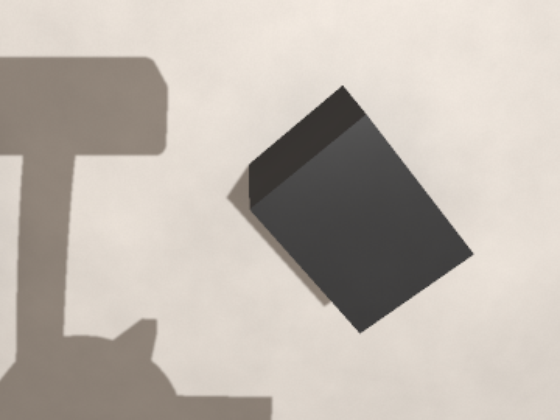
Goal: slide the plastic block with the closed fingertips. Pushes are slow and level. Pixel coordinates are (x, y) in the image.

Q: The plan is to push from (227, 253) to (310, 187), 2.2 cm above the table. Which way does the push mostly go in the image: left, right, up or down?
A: right

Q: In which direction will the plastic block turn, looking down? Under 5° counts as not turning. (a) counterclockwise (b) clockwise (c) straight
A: b
